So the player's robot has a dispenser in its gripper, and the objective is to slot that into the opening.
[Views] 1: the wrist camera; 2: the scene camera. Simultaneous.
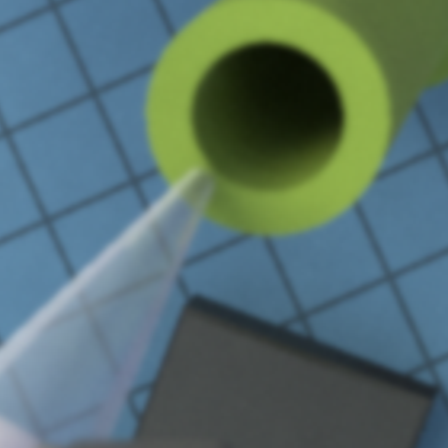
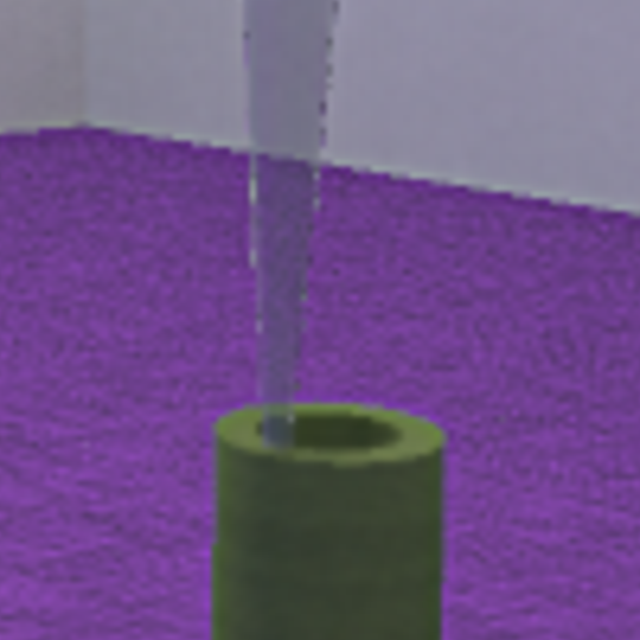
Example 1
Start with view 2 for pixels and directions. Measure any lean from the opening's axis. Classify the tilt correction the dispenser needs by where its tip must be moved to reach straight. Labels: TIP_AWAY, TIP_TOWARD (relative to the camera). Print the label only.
TIP_TOWARD
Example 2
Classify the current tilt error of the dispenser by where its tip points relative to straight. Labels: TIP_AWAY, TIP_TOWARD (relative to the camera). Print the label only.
TIP_AWAY
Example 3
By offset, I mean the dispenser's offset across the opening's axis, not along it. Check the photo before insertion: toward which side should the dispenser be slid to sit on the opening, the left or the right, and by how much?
The right, 3.9 mm
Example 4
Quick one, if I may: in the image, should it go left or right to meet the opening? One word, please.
right
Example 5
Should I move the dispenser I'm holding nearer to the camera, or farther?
I should move it farther.
